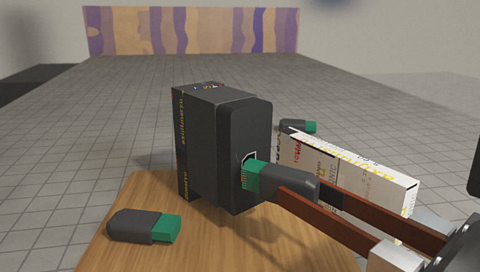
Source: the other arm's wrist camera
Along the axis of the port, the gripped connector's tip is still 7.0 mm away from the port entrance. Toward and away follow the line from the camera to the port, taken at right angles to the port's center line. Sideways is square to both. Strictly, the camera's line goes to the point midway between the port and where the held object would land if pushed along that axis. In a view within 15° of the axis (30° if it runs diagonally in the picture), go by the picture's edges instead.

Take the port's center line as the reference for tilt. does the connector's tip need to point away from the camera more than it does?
yes
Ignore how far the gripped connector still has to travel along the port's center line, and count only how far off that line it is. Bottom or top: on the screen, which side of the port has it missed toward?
bottom
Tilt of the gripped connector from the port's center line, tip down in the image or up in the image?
Down
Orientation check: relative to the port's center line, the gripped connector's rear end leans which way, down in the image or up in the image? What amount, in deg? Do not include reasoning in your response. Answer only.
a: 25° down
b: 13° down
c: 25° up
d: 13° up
d
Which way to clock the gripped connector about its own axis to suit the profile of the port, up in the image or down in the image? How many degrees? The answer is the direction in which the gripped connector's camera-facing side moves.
Up, 1°
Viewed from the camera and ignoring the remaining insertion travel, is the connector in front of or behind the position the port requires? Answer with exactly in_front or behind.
in_front
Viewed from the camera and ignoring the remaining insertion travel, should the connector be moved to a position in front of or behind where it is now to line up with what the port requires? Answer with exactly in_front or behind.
behind
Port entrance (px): [248, 168]
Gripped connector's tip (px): [245, 175]
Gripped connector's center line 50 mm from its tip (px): [309, 193]
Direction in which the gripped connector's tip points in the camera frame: [-0.86, -0.18, 0.48]
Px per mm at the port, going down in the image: 1.3
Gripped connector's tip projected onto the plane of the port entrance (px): [239, 171]
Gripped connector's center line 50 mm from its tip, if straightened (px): [296, 204]
